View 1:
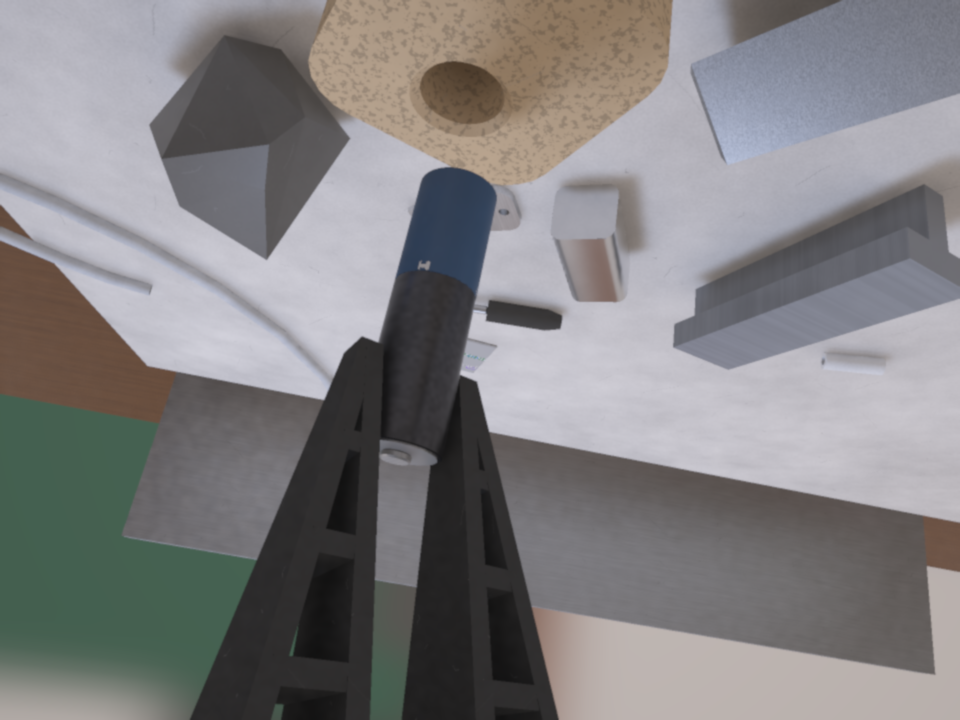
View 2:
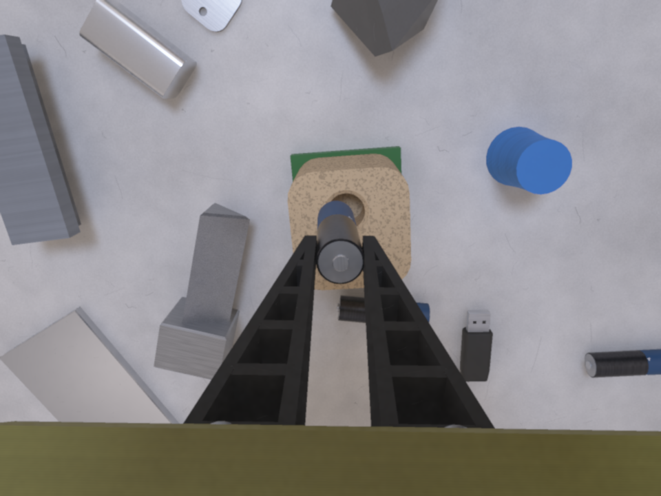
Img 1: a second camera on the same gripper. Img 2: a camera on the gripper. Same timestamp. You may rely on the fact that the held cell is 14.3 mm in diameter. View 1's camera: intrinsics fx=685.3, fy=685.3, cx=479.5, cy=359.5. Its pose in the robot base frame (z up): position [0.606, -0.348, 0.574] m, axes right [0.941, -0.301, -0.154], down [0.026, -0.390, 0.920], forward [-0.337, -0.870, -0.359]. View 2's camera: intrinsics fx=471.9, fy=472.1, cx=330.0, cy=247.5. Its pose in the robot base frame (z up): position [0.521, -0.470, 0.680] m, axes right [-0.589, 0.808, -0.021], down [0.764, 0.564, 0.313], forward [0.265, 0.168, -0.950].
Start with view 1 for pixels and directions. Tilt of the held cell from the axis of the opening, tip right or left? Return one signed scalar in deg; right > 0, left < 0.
2
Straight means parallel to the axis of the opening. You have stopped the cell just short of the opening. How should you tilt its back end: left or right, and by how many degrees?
Right, 2°
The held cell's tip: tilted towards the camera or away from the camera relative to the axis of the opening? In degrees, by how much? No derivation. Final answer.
away, 1°
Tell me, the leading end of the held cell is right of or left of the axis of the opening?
right
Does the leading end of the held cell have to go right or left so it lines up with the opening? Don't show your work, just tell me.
left
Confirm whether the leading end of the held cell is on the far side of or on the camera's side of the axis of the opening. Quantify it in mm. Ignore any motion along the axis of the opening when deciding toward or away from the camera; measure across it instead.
far side, 4 mm
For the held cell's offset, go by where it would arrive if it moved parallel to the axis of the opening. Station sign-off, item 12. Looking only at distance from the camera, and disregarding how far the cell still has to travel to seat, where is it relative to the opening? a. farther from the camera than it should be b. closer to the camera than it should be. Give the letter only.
a
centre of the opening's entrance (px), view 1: [460, 101]
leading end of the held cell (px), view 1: [459, 191]
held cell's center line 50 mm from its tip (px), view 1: [396, 453]
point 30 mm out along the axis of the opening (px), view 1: [431, 239]
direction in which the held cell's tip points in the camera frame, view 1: [0.18, -0.91, 0.38]
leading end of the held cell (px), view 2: [335, 218]
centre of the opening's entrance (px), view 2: [346, 212]
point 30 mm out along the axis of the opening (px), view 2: [347, 232]
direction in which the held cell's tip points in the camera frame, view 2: [-0.02, -0.32, 0.95]
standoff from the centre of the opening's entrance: 17 mm
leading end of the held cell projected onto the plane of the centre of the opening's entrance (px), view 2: [336, 208]
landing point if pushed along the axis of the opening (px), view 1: [473, 118]
